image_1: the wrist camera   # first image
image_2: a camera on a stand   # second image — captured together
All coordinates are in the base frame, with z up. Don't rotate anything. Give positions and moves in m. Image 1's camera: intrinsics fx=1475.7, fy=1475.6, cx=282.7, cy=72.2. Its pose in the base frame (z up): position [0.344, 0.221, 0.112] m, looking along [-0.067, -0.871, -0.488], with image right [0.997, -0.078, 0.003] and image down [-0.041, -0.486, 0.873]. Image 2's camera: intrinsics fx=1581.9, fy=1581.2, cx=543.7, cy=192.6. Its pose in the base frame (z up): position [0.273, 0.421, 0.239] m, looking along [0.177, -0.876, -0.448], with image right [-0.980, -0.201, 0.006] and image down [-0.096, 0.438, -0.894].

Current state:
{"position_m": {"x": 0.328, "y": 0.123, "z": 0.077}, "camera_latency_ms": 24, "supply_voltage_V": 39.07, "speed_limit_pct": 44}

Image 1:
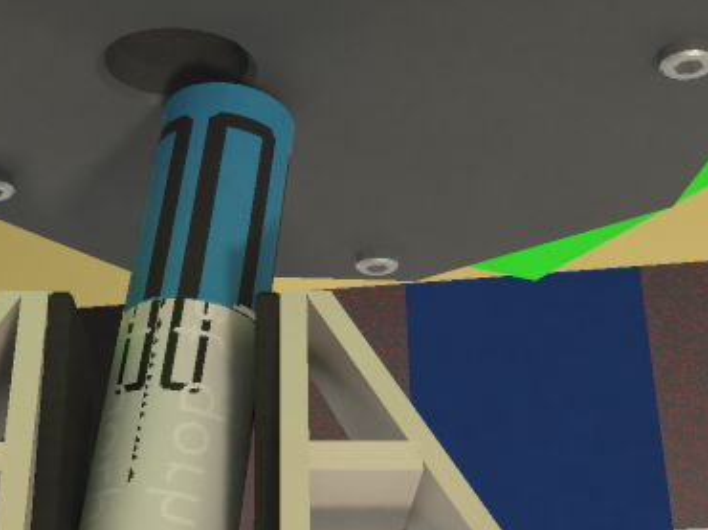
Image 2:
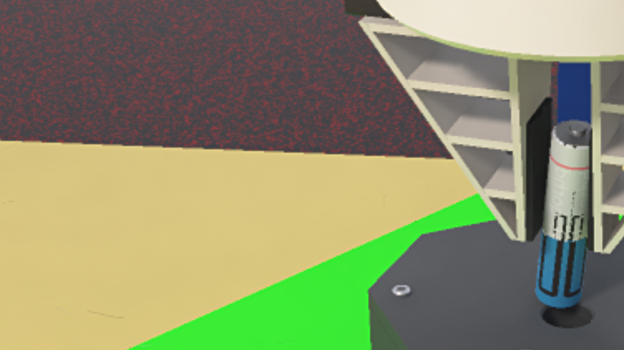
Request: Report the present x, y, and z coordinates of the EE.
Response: {"x": 0.328, "y": 0.123, "z": 0.077}
